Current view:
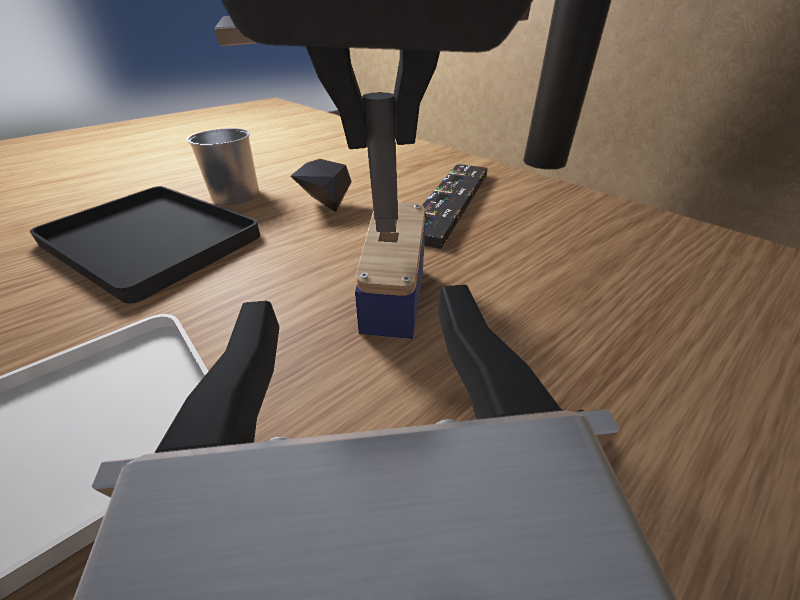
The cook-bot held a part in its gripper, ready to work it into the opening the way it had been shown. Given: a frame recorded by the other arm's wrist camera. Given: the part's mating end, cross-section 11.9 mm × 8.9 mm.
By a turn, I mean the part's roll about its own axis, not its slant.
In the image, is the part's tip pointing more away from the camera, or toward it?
Away

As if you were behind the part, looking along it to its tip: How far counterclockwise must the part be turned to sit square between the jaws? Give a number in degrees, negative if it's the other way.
+9

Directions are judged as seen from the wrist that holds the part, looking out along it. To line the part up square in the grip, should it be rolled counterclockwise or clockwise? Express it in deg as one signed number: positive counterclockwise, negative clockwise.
+9
